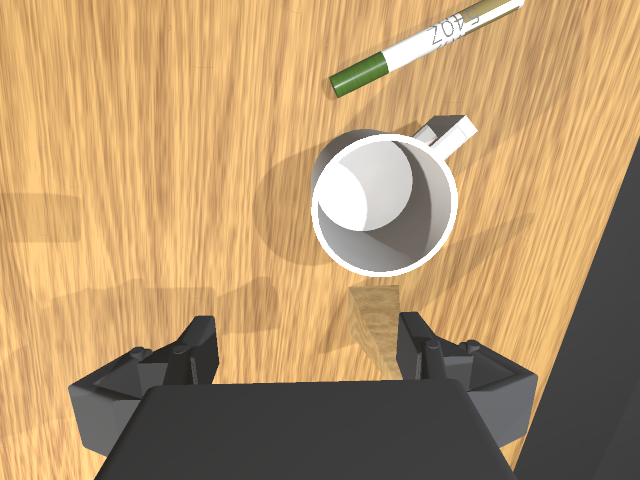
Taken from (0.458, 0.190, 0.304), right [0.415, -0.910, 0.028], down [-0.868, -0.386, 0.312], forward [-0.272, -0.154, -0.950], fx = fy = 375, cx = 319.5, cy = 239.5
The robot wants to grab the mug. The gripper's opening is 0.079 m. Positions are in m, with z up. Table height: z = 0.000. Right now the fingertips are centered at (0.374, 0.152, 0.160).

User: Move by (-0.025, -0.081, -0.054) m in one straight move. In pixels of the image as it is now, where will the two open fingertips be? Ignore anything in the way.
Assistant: (347, 369) and (472, 366)

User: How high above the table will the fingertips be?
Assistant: 0.107 m

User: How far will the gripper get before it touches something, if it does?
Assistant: All the way

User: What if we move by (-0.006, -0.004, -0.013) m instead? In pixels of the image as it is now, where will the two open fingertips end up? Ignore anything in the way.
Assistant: (227, 337) and (392, 333)

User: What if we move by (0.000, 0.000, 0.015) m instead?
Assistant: (208, 360) and (405, 356)

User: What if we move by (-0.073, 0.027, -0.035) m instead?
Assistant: (142, 391) and (282, 387)

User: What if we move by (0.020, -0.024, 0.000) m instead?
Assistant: (285, 323) and (466, 319)
